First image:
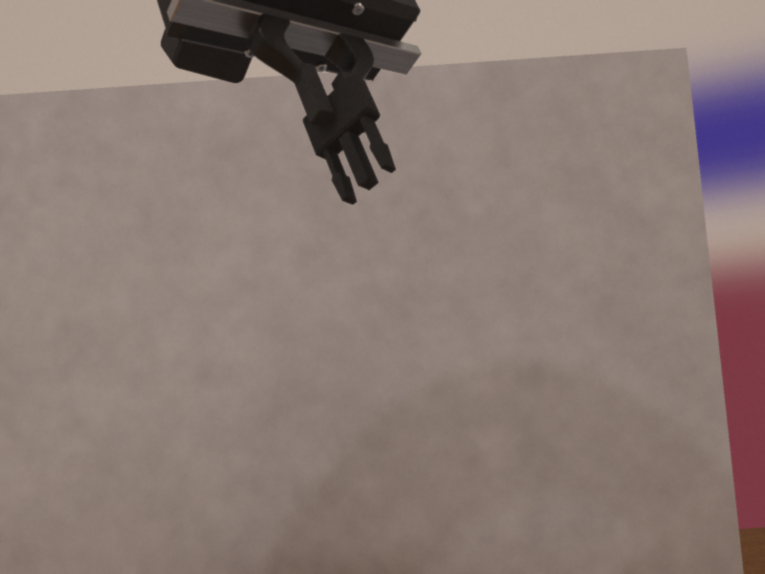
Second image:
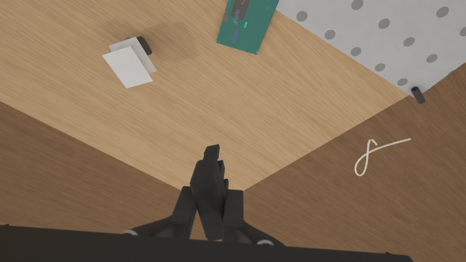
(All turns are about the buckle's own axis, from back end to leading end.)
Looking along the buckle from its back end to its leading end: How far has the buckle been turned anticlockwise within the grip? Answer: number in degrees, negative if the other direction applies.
+17
